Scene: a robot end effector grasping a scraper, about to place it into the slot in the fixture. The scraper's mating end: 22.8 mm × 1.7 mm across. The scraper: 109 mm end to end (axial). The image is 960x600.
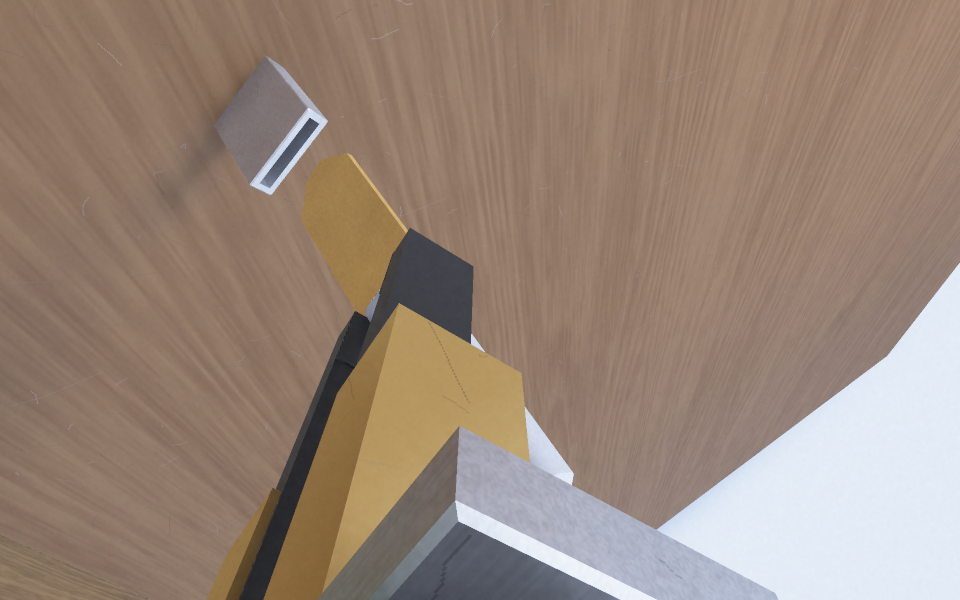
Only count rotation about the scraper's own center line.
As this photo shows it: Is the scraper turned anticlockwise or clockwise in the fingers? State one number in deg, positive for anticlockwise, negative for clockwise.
-5

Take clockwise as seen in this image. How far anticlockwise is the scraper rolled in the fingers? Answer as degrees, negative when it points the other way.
-5
